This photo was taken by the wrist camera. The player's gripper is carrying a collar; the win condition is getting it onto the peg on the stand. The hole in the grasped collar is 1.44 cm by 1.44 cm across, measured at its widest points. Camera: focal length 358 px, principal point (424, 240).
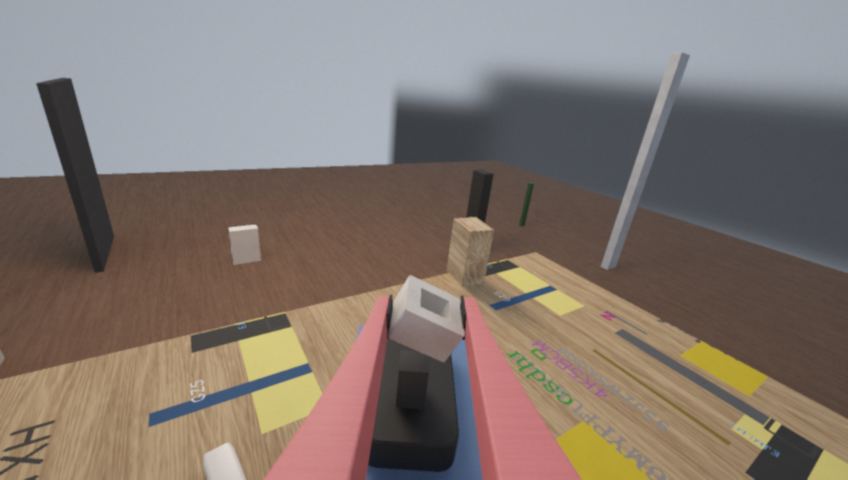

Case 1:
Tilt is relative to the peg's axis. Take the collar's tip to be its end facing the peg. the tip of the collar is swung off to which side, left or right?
left
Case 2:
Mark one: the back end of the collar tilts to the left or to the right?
right
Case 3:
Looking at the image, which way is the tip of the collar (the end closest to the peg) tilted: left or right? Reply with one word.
left
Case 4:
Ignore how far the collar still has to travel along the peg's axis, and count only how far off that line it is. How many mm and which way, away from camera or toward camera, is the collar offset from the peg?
4.9 mm away from the camera.
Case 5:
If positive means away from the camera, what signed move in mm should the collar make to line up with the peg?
-4.9 mm
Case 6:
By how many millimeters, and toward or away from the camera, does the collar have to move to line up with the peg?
4.9 mm toward the camera.
